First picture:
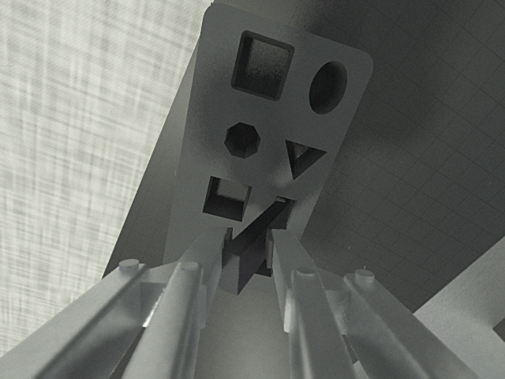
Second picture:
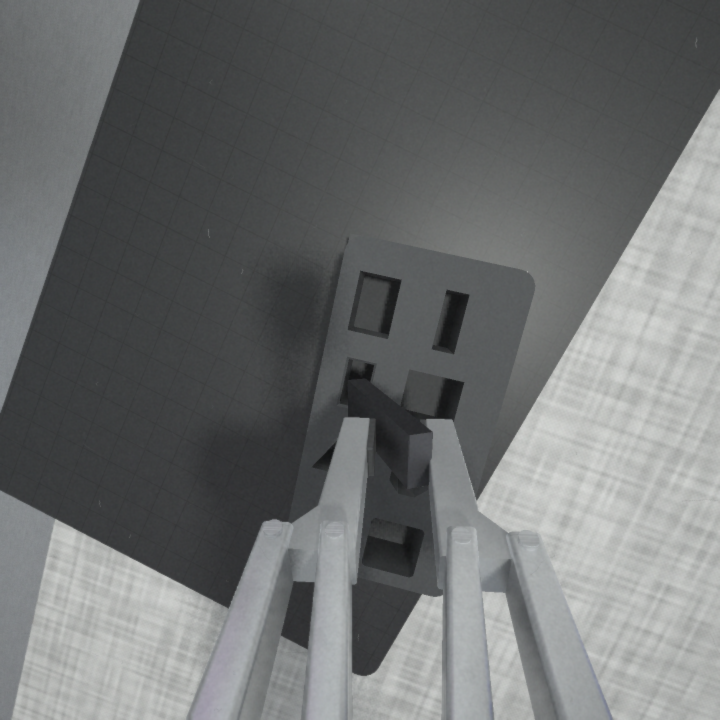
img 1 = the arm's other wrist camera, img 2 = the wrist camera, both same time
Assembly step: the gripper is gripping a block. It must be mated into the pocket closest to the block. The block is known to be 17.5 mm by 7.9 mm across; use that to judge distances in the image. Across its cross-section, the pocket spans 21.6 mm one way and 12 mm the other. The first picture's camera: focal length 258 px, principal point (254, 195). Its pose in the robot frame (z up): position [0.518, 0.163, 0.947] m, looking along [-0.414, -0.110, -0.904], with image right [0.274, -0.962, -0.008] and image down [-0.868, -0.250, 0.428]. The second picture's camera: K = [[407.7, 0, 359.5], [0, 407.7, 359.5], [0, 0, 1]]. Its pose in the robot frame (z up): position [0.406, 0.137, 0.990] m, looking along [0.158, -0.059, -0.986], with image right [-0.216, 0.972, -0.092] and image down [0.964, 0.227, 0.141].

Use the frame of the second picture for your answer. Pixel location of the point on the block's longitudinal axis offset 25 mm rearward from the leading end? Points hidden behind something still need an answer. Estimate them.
(377, 418)
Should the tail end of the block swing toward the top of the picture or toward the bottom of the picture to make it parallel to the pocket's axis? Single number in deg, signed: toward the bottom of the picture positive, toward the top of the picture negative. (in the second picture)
-5
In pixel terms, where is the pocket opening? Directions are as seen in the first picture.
(280, 213)
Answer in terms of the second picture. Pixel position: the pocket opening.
(356, 384)
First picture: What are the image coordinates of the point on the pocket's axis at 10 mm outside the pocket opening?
(282, 222)
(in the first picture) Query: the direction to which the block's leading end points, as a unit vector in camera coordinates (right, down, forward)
[0.41, -0.29, 0.87]
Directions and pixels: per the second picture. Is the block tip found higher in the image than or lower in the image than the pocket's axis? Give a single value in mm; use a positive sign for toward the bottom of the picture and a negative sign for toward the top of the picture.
+4
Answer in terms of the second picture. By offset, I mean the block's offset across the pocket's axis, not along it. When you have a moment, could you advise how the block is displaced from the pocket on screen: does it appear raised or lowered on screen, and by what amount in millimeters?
Lowered, 4 mm
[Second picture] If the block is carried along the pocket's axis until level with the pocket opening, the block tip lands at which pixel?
(358, 393)
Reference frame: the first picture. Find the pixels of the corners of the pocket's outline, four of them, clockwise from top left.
(277, 196), (296, 201), (284, 230), (266, 225)
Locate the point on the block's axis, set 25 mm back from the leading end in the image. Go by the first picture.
(265, 233)
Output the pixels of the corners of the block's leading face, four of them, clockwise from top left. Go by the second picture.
(347, 379), (365, 378), (364, 416), (348, 418)
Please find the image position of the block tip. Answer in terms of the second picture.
(356, 398)
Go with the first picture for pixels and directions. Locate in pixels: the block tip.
(281, 215)
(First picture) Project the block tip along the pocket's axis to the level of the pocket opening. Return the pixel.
(279, 207)
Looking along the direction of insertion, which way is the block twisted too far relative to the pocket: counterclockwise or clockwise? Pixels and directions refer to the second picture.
counterclockwise
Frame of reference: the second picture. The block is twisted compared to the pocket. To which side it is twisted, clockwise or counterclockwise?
Counterclockwise
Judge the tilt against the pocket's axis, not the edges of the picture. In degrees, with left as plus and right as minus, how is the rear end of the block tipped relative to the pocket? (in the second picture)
-24°
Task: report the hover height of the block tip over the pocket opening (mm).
10
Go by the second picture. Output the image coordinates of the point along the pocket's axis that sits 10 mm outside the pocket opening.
(354, 389)
